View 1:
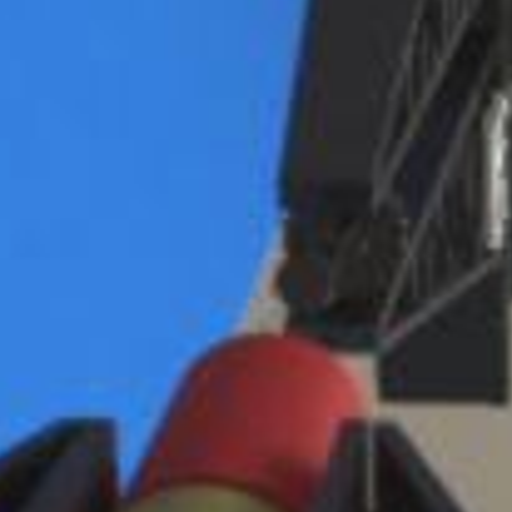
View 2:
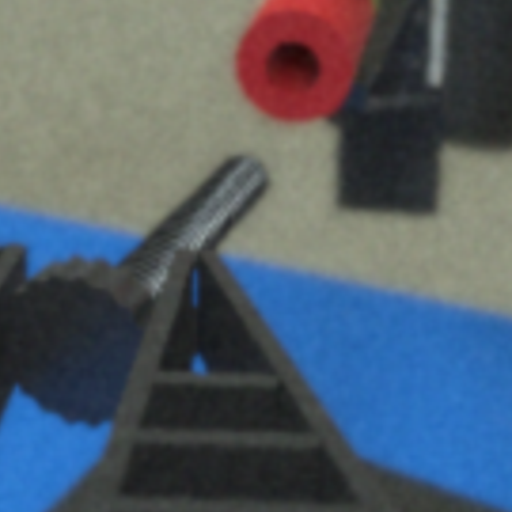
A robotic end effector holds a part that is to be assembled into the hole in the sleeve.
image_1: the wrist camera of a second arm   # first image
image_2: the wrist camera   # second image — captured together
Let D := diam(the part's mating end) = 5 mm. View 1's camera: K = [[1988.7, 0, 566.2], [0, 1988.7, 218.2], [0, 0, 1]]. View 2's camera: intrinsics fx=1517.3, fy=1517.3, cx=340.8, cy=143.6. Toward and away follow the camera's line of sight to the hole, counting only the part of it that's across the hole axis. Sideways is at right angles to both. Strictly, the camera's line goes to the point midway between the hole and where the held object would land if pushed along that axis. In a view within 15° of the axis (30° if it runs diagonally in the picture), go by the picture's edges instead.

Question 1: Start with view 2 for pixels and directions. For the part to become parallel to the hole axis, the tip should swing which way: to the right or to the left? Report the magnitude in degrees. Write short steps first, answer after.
Tip at [245, 177]
30 mm back along its center line: [100, 325]
If it were straight, that would be at [170, 332]
The difference has a component of 66.2 px to the left
At about 13.91 px/mm, that's 66.2 / 13.91 = 4.8 mm
Its tail end leans asin(4.8 / 30) = 9° that way, so its tip points to the right
So: left, 9°
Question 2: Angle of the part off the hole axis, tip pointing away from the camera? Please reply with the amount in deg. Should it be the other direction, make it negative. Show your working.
Tip at [245, 177]
30 mm back along its center line: [100, 325]
If it were straight, that would be at [170, 332]
The difference has a component of 27.6 px further from the camera
At about 12.06 px/mm, that's 27.6 / 12.06 = 2.3 mm
Its tail end leans asin(2.3 / 30) = 4° that way, so its tip points nearer to the camera
So: -4
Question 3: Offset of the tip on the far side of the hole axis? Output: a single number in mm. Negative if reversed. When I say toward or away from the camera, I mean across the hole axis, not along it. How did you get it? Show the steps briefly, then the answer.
View 2: tip at [245, 177], hole at [292, 67]
View 1: tip at [304, 283], hole at [268, 424]
Let g be the gap along the axis, d the offset away from view 2's camera, and s the offset to the right in view 2
s ≈ 0.5 mm
In view 2 it looks 10.8 mm out along the axis: 0.34 g + 0.94 d = 10.8
In view 1 it looks 11.4 mm out along the axis: 0.4 g - 0.64 d + 0.65 s = 11.4
Solving: g = 29.2 mm, d = 0.9 mm
So: 0.9
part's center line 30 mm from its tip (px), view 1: [342, 237]
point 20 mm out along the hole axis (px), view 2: [261, 130]
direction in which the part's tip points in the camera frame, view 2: [0.29, -0.34, 0.89]
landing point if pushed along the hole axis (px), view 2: [293, 78]
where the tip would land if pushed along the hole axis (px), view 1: [249, 423]
